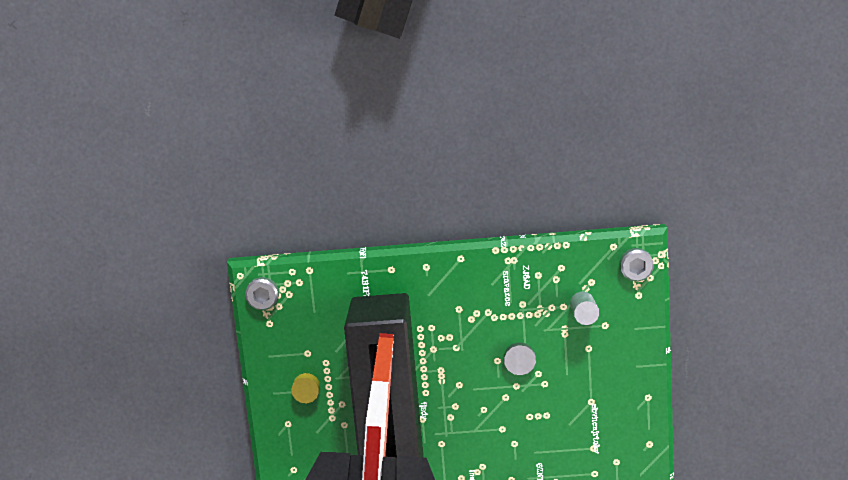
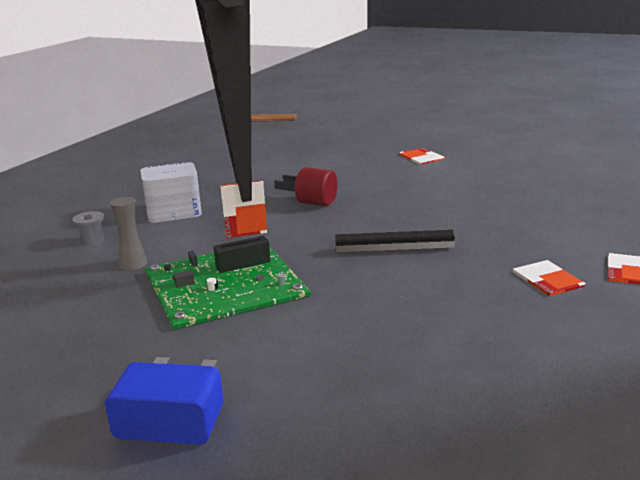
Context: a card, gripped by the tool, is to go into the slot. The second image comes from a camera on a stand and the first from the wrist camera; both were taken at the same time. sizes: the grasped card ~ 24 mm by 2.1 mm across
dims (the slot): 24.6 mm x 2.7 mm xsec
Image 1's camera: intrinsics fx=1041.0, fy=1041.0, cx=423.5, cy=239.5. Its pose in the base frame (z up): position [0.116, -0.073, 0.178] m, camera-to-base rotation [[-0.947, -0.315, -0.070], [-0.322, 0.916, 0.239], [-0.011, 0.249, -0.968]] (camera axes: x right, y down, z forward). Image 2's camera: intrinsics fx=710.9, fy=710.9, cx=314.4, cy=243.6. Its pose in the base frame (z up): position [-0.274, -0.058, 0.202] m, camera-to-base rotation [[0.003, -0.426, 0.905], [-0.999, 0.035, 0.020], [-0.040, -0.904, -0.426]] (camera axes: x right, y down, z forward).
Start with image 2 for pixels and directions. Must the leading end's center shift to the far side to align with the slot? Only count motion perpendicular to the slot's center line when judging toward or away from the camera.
no
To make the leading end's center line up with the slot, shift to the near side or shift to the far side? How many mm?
near side, 1 mm
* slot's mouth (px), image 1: (384, 417)
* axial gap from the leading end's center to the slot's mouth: 5 mm
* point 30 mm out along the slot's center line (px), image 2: (236, 195)
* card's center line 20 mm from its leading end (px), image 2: (243, 203)
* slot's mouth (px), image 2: (241, 243)
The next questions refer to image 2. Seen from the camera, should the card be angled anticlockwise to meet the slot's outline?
Yes
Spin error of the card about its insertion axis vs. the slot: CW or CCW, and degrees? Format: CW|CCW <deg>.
CW 9.0
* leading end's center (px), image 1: (381, 408)
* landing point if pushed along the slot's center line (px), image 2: (247, 242)
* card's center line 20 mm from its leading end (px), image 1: (374, 469)
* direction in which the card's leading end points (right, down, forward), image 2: [0.04, 0.90, 0.43]
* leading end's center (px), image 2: (246, 235)
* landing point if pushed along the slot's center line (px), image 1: (383, 396)
